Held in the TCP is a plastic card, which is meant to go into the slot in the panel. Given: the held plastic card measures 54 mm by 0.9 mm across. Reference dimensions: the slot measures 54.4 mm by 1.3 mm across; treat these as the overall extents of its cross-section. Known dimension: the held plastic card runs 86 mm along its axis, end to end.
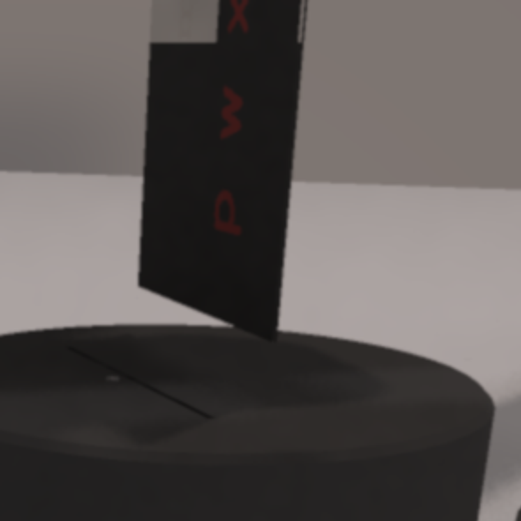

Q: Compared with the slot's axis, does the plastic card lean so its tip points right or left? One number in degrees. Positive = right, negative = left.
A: 0
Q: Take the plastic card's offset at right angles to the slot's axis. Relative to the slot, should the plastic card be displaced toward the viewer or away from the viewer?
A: Toward the viewer
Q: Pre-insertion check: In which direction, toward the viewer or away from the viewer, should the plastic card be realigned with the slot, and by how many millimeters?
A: Toward the viewer, 15.5 mm
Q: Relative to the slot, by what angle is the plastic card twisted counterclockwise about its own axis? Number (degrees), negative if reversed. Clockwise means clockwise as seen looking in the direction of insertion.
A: -3
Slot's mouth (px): (132, 378)
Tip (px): (200, 312)
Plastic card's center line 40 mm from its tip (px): (217, 55)
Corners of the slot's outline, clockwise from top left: (66, 348), (73, 347), (212, 416), (204, 417)
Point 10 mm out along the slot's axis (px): (135, 316)
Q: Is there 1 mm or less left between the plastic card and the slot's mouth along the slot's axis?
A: No
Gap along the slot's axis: 8.3 mm
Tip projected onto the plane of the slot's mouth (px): (196, 361)
